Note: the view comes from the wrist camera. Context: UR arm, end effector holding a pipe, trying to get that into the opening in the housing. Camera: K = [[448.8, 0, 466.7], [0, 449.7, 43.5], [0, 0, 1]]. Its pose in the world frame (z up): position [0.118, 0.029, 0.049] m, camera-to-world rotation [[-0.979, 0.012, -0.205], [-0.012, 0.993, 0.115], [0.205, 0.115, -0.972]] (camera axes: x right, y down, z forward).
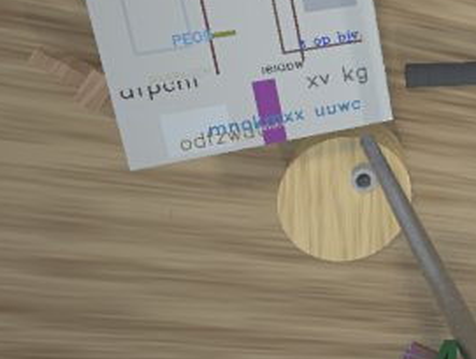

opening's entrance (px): (363, 181)
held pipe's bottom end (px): (367, 140)
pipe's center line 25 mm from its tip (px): (380, 166)
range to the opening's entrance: 24.9 cm
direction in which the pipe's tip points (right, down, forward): [-0.43, -0.27, 0.86]
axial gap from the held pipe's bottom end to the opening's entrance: 10.9 mm
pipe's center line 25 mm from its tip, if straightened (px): (366, 159)
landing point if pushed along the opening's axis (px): (367, 133)
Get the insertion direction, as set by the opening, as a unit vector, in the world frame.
[0.00, 0.00, -1.00]
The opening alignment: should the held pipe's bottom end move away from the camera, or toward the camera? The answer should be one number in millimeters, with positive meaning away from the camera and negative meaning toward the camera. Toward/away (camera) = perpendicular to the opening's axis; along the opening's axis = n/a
25.2
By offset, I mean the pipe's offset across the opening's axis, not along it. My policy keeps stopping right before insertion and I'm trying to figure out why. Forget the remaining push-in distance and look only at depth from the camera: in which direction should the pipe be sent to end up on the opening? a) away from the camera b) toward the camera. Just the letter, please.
a
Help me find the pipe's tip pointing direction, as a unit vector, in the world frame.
[0.24, -0.16, -0.96]
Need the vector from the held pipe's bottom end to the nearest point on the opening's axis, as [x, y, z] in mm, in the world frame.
[2.2, 25.1, 0.0]
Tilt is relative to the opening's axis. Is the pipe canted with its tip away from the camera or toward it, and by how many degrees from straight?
Tip toward the camera, 9°
